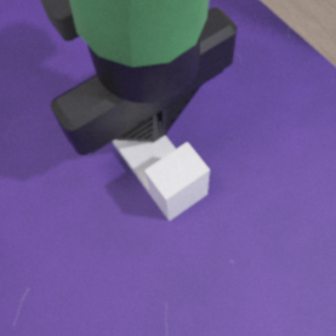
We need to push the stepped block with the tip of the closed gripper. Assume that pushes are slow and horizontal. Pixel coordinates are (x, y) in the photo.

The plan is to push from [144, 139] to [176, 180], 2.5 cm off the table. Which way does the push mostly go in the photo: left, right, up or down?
down

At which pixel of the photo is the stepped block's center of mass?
[169, 173]

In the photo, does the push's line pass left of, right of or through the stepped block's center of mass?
Through it

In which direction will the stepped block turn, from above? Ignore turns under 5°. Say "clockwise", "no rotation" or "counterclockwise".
no rotation
